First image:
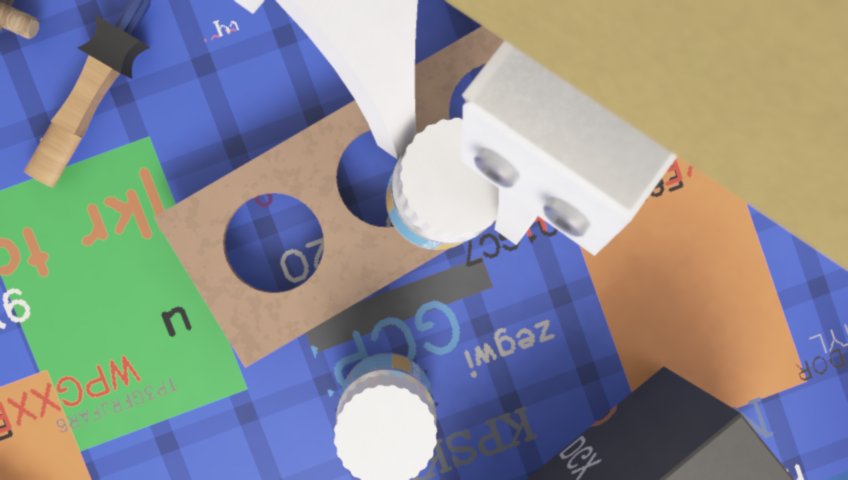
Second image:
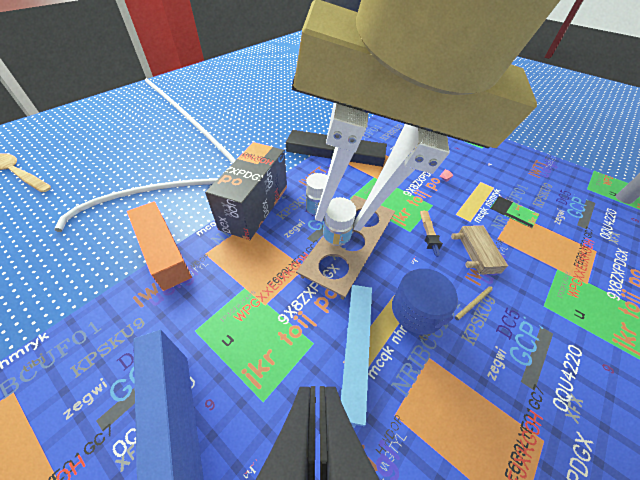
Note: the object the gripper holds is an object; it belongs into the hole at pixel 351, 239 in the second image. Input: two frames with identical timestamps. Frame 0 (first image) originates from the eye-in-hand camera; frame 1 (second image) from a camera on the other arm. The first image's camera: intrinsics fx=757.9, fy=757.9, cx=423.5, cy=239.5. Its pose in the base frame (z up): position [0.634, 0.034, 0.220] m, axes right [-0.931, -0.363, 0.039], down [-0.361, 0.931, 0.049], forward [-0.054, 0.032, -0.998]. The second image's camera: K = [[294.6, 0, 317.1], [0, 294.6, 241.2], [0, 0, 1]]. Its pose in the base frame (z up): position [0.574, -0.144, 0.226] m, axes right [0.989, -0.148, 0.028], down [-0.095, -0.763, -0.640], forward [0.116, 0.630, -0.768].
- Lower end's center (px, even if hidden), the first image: (435, 200)
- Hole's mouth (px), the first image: (386, 177)
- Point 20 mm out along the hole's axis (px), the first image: (385, 174)
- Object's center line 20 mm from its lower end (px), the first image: (446, 189)
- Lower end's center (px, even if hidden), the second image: (336, 234)
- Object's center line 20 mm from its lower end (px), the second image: (338, 222)
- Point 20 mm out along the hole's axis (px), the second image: (353, 225)
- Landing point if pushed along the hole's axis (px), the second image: (336, 240)
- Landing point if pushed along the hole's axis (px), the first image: (433, 200)
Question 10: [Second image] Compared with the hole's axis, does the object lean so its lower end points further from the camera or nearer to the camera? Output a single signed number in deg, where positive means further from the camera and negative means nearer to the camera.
8.7
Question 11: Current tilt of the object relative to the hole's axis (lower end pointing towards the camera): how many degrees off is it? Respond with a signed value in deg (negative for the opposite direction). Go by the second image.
-8.7
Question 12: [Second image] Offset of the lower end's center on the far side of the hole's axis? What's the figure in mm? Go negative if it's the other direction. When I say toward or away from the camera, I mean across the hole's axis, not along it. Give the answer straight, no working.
-3
